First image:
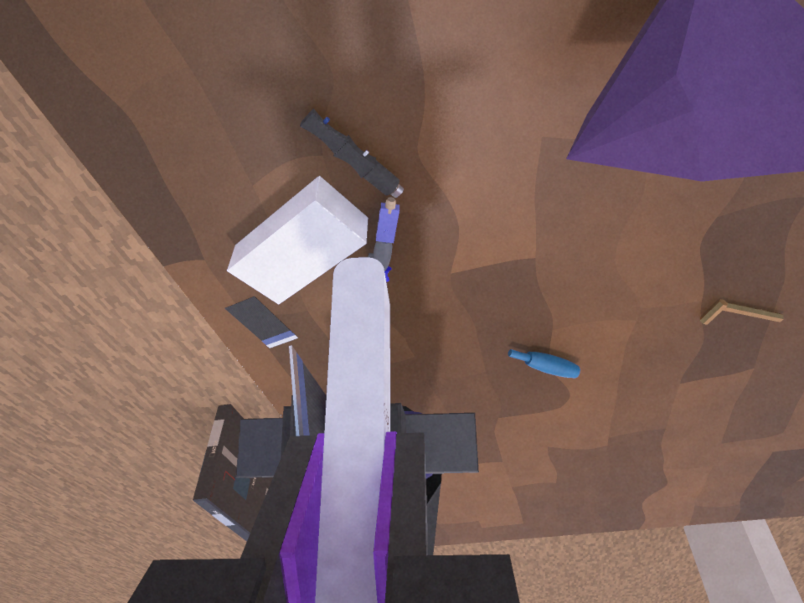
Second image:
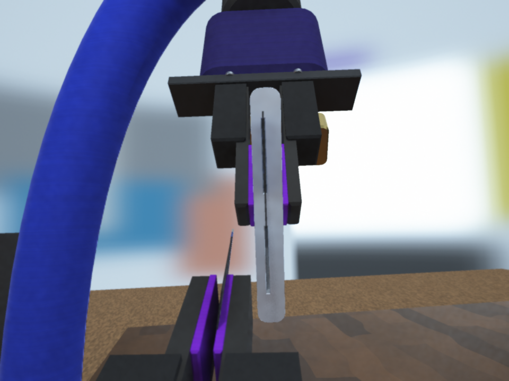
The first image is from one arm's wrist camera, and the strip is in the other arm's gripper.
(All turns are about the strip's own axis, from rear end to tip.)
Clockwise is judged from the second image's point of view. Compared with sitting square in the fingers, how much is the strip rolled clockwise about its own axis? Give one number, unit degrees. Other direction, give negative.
9.4
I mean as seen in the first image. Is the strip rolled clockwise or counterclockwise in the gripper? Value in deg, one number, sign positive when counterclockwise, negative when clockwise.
9.4
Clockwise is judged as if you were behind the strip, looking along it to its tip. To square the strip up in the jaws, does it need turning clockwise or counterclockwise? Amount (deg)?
Counterclockwise, 9.4°
